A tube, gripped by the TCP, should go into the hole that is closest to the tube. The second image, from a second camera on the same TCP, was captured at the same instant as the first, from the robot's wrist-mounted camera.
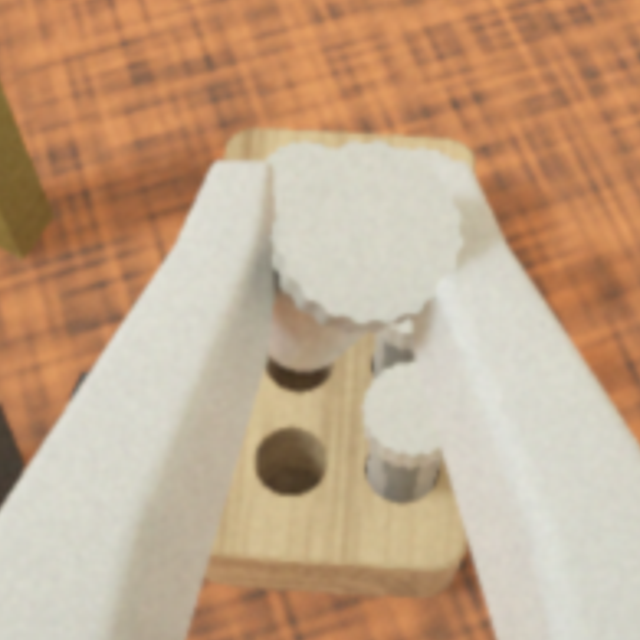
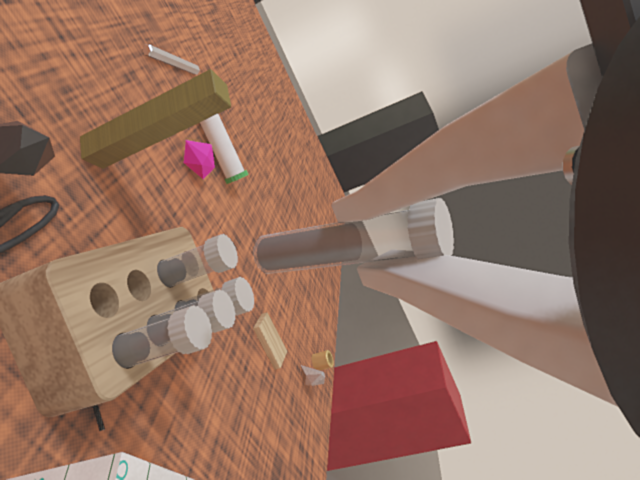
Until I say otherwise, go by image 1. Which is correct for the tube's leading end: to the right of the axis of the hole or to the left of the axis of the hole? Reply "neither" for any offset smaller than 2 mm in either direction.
right
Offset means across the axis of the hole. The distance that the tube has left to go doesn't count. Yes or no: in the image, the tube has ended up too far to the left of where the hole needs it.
No
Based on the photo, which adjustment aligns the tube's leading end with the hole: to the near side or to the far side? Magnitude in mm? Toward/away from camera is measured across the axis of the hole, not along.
far side, 3 mm
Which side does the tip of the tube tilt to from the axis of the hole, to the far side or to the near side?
far side
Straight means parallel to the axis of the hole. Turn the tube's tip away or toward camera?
toward
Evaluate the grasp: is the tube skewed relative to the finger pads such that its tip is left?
yes
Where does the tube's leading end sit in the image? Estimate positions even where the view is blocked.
[303, 323]
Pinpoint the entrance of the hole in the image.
[290, 461]
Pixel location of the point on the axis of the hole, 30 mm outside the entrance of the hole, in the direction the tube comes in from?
[285, 418]
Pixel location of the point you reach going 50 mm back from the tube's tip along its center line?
[342, 270]
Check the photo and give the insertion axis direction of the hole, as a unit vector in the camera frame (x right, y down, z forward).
[-0.01, 0.49, 0.87]
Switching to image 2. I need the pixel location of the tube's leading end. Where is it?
[264, 254]
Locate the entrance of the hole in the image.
[104, 300]
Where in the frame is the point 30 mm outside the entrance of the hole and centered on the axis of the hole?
[156, 280]
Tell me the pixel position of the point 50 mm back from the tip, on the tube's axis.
[377, 238]
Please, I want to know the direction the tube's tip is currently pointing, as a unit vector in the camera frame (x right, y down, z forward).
[-0.85, 0.13, 0.52]
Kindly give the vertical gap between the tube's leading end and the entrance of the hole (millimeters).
84 mm
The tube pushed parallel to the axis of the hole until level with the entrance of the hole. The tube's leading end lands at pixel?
[106, 311]
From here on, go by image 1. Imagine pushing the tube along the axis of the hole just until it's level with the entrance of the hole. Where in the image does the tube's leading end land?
[312, 471]
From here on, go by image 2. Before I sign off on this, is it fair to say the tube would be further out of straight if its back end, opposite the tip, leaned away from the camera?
No
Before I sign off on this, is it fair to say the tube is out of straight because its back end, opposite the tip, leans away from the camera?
No
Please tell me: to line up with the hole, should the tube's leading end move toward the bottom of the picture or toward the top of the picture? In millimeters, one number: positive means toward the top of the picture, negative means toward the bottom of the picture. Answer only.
5
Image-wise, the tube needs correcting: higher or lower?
Higher
